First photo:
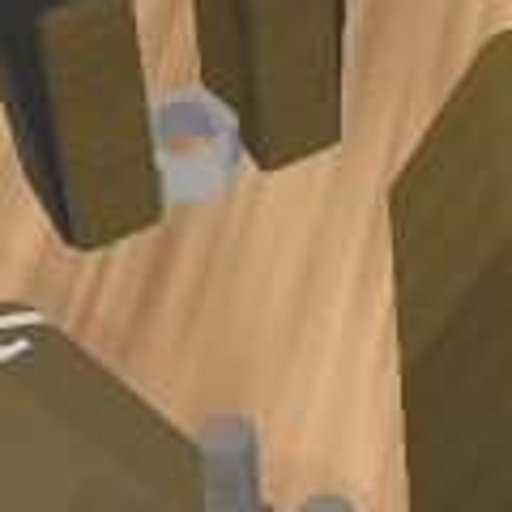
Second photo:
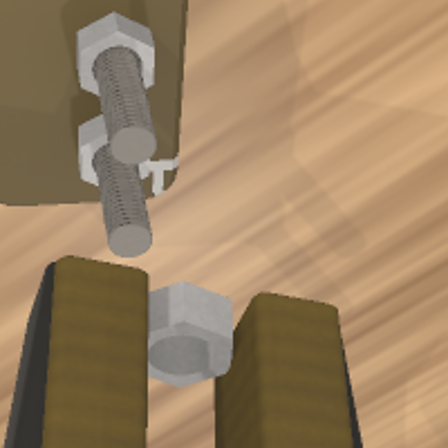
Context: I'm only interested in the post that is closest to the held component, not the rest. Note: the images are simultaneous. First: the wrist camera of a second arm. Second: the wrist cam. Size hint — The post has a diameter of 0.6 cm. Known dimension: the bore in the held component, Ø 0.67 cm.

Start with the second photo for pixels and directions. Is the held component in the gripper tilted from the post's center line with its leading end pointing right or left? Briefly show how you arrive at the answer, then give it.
Leading end at [181, 313]
10 mm back along its center line: [182, 398]
If it were straight, that would be at [197, 388]
The difference has a component of 17.3 px left
At about 10.7 px/mm, that's 17.3 / 10.7 = 1.6 mm
Its back end leans asin(1.6 / 10) = 9° that way, so its leading end points right
So: right
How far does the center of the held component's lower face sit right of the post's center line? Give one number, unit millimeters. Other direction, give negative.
1.3
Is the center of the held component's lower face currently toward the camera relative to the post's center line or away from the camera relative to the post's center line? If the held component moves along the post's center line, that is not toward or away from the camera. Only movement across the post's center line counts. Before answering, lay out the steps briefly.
The second photo: leading end at [181, 313], post at [133, 146]
The first photo: leading end at [186, 162], post at [227, 431]
Let g be the gap along the axis, d the offset away from the second photo's camera, and s the offset to the right in the second photo
s ≈ 1.3 mm
In the second photo it looks 17.0 mm out along the axis: 0.6 g + 0.8 d - 0.01 s = 17.0
In the first photo it looks 25.7 mm out along the axis: 0.71 g - 0.48 d + 0.52 s = 25.7
Solving: g = 32.9 mm, d = -3.4 mm
So: toward
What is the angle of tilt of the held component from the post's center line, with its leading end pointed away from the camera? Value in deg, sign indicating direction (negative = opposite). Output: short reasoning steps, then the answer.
If it were straight, the held component would be seen about 45° from end-on
It's seen about 53° from end-on
Its back end leans 53 - 45 = 8° away from the camera, so its leading end points toward the camera
So: -8
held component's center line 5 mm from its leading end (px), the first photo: [182, 128]
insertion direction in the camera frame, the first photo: [0.07, 0.81, 0.58]
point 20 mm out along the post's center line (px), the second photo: [156, 256]
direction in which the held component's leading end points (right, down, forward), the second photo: [-0.01, -0.79, 0.62]
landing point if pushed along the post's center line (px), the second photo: [139, 120]
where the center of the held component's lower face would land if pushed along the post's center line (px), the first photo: [208, 410]
